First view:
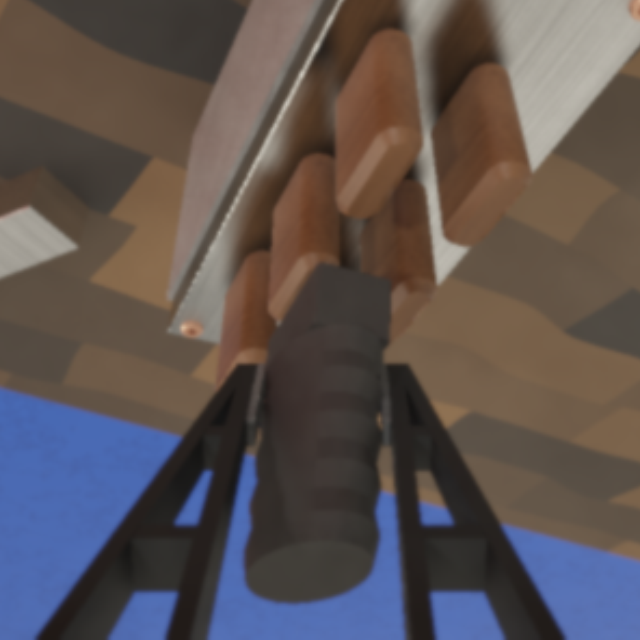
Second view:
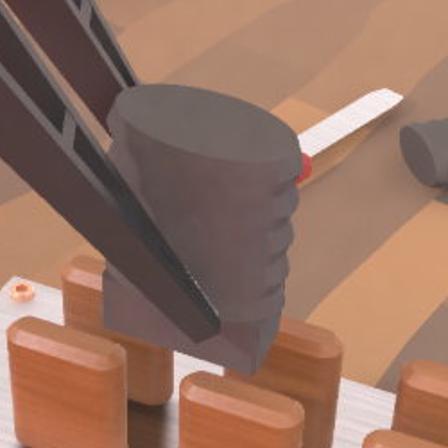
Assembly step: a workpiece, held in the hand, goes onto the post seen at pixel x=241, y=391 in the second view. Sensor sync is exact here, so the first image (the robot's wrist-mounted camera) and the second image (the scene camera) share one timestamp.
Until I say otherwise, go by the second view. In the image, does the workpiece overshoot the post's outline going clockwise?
No.

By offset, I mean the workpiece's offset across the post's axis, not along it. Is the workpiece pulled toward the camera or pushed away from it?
pushed

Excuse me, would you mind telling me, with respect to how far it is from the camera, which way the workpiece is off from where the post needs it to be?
Too far from the camera

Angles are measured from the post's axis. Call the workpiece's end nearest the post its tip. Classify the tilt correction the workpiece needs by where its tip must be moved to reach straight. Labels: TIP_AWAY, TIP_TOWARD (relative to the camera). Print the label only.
TIP_TOWARD

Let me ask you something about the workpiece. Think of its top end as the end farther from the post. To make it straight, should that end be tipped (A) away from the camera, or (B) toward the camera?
A

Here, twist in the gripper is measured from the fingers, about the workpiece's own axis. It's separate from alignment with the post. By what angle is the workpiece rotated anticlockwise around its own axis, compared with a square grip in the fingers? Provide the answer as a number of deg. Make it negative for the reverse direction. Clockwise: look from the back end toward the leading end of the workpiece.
-21.3

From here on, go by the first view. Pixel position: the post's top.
(302, 296)

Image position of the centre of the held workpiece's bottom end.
(327, 312)

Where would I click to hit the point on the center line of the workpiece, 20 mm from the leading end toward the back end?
(319, 413)

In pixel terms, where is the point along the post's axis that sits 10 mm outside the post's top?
(301, 339)

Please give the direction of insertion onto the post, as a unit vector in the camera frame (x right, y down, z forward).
[-0.02, -0.69, 0.73]

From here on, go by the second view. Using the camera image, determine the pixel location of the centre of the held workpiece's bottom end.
(190, 328)

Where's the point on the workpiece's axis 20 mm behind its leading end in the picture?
(197, 244)

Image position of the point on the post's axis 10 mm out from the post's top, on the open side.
(244, 350)

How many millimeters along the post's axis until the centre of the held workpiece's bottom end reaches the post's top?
10.6 mm

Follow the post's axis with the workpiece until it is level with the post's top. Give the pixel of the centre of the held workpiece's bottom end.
(189, 372)

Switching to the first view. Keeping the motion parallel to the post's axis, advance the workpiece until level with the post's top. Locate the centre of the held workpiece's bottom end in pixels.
(327, 266)

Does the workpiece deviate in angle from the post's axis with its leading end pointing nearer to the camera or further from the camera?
Nearer

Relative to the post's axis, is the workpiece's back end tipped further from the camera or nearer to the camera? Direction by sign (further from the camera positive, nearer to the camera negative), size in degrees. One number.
+2.3
